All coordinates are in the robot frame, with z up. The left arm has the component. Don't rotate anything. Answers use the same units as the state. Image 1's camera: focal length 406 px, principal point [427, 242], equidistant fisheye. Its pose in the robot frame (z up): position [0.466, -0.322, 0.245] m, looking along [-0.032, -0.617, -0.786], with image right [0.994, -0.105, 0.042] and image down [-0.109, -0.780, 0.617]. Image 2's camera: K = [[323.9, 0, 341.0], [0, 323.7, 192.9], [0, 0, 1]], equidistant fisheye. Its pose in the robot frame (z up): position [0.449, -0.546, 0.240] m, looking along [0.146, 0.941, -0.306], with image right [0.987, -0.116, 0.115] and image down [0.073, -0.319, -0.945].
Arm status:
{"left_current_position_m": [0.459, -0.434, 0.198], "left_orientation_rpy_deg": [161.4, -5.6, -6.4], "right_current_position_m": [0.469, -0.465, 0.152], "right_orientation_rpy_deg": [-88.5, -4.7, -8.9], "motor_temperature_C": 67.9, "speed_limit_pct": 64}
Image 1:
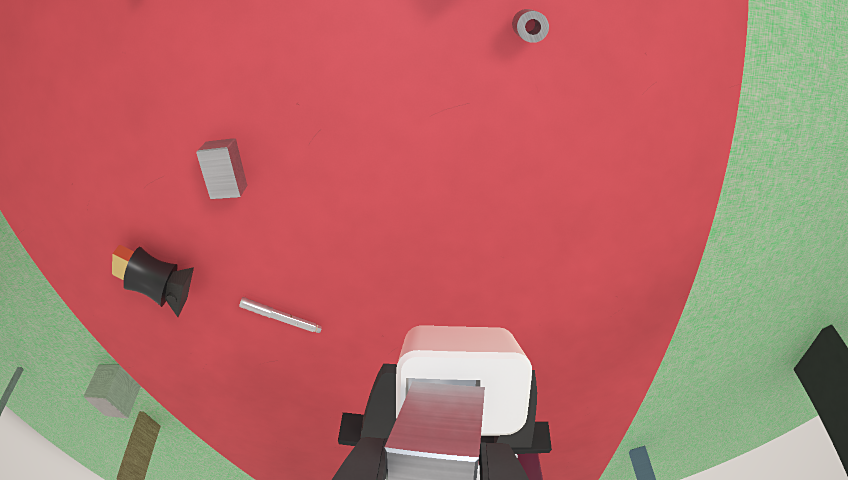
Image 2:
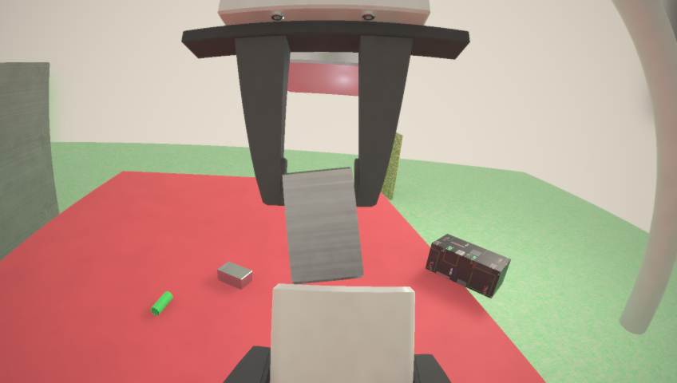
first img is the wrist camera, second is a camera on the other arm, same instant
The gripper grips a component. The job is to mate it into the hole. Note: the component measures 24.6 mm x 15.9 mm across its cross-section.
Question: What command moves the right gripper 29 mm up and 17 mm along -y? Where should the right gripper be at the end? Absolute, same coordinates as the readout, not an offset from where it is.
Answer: [0.469, -0.482, 0.181]
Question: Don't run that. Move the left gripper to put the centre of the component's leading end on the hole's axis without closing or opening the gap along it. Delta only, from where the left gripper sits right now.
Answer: [-0.002, 0.000, 0.000]
